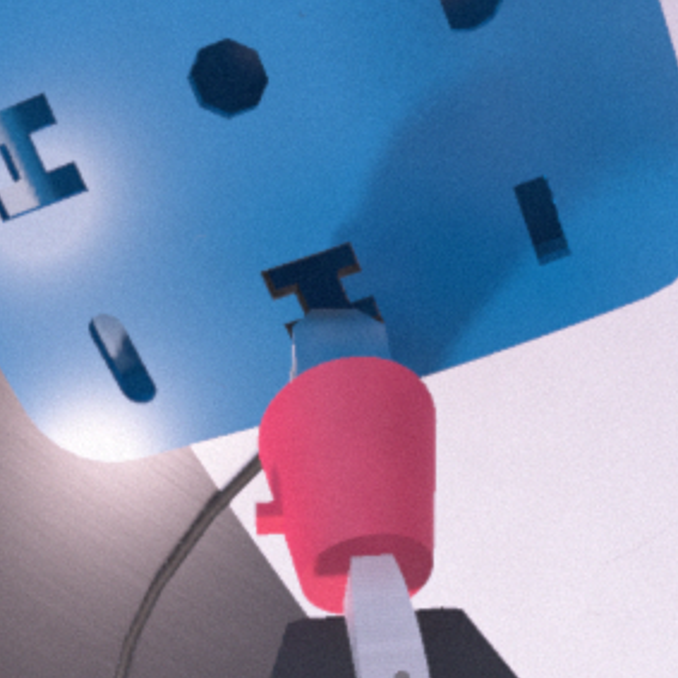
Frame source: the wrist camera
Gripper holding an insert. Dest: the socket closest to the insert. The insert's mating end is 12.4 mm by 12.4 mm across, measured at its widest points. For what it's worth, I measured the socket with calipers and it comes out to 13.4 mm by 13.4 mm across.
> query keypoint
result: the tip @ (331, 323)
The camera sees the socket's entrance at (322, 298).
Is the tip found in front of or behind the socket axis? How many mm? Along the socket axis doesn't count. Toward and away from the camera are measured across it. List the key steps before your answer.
Tip at (331, 323), socket at (322, 298)
Gap along the axis ≈ 1.6 mm
Pushed straight in, it lands at (332, 318)
Its miss has a component of 18.8 px away from the viewer
Scale that way ≈ 6.09 px/mm
Offset = 18.8 / 6.09 = 3.1 mm
So: 3.1 mm behind
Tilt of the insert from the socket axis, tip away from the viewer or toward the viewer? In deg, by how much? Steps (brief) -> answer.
Tip at (331, 323)
50 mm back along its center line: (378, 651)
If it were straight, that would be at (305, 566)
The difference has a component of 100.3 px away from the viewer
At about 6.42 px/mm, that's 100.3 / 6.42 = 15.6 mm
Its rear end leans asin(15.6 / 50) = 18° that way, so its tip points toward the viewer
So: 18 degrees toward
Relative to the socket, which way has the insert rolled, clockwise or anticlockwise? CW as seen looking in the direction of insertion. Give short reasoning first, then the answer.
Across its tip, its midline runs from (310, 324) to (352, 322)
Matched to the socket, that would run from (311, 330) to (351, 316)
So it's rolled about 25° clockwise
So: clockwise
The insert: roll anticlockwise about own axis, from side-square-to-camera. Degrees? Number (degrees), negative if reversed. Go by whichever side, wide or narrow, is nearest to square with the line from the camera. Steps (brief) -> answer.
Across its tip, its midline runs from (310, 324) to (352, 322)
Square to the camera, that would run from (310, 326) to (352, 320)
So it's rolled about 9° clockwise
So: -9
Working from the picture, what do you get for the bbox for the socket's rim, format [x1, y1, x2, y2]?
[266, 246, 377, 346]
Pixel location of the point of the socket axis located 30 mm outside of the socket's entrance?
(306, 414)
